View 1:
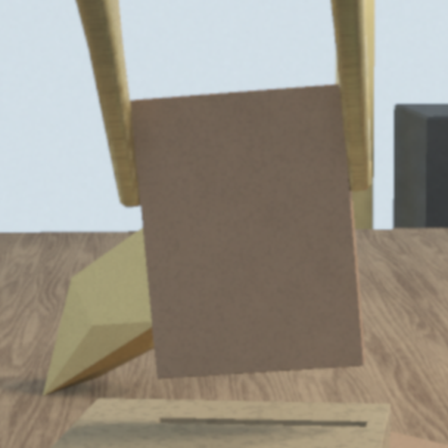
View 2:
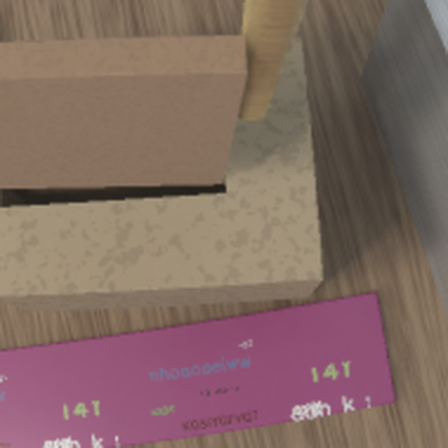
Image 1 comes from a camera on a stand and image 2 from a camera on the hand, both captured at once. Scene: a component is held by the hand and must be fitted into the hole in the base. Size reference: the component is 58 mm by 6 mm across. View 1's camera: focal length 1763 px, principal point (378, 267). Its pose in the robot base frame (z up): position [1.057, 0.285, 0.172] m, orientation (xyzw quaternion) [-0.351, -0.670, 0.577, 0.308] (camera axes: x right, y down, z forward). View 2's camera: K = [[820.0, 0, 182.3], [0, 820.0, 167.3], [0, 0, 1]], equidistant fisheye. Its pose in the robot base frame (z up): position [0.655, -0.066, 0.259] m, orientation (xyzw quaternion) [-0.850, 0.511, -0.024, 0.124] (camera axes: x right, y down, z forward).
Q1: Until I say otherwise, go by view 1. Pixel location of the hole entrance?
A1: (261, 422)
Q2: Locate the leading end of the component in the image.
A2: (261, 370)
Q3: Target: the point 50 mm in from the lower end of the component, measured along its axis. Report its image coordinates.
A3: (245, 191)
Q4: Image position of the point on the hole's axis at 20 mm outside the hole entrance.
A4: (261, 351)
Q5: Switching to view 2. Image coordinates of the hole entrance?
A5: (109, 187)
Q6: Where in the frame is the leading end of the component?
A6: (99, 174)
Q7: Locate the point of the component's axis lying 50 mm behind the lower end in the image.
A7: (73, 112)
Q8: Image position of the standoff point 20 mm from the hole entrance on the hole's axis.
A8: (95, 169)
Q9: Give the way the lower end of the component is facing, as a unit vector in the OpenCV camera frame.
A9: [0.00, 0.23, 0.97]
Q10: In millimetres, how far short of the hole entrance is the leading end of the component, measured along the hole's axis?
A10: 14.6 mm
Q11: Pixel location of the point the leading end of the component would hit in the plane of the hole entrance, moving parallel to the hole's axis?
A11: (110, 187)
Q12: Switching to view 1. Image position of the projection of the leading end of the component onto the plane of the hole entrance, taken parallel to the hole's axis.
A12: (261, 422)
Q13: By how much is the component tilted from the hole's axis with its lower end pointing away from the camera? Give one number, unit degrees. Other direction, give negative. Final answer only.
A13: -1.2
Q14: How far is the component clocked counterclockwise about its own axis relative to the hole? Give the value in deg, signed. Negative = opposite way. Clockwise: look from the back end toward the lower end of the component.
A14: -1.5
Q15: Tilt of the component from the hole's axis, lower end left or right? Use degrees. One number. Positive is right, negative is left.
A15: 4.8
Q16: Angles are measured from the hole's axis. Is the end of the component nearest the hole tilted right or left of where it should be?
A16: right
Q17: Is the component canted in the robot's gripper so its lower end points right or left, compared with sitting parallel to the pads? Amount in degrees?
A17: 0.0°
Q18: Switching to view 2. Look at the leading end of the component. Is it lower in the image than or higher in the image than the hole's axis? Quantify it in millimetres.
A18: Lower, 0.1 mm
